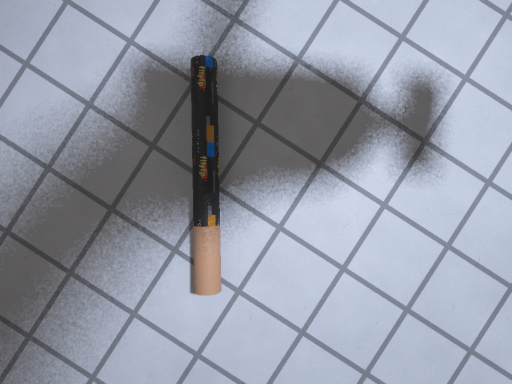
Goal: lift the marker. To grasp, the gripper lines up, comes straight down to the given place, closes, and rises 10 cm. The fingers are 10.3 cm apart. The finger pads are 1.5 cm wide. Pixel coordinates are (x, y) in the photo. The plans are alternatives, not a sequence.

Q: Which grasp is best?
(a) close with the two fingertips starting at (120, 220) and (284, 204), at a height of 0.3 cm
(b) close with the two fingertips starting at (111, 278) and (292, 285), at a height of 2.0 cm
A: (a)
